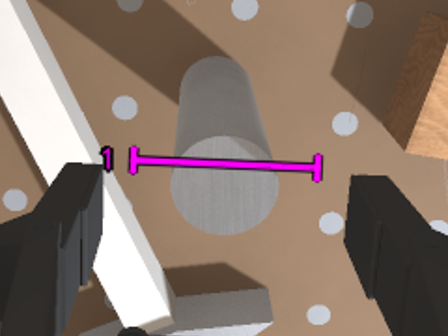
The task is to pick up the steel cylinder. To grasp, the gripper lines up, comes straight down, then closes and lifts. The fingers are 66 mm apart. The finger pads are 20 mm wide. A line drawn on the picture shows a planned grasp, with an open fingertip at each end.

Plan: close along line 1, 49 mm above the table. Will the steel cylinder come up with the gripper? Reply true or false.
true
